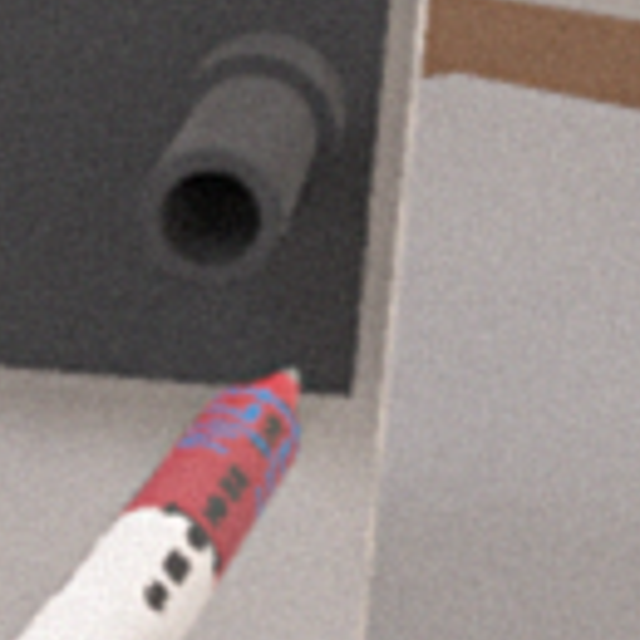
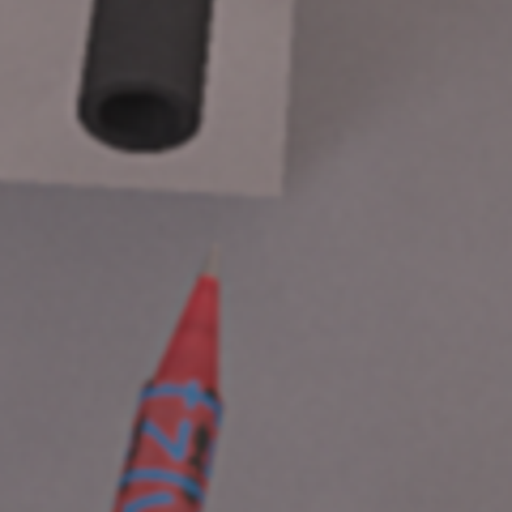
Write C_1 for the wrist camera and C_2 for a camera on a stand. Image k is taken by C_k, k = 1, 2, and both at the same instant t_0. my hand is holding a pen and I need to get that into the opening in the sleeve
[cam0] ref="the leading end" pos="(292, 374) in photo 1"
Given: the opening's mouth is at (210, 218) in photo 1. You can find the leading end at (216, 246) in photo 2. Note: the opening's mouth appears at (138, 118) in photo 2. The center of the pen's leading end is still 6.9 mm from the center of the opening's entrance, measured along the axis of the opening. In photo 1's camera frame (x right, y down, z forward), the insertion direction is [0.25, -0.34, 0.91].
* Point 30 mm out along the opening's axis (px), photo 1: (164, 309)
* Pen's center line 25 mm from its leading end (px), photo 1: (227, 466)
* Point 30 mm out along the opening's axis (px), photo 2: (104, 389)
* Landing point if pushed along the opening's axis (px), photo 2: (221, 189)
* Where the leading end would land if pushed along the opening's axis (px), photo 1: (299, 351)
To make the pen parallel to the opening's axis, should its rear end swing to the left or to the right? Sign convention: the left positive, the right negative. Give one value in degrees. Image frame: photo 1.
-6
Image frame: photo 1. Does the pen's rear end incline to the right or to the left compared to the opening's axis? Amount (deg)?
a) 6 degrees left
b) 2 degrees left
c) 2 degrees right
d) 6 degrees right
a
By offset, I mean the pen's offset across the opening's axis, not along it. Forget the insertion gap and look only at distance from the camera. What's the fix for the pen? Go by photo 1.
Move it toward the camera.
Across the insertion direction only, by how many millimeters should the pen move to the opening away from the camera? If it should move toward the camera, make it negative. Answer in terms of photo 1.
-8.2 mm
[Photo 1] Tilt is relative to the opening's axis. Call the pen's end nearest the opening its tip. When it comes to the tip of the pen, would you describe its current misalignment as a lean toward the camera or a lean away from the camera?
Toward
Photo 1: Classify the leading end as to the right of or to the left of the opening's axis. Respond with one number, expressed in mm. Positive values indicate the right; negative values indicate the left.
11.1
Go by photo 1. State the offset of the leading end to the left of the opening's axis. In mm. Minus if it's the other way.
-11.1
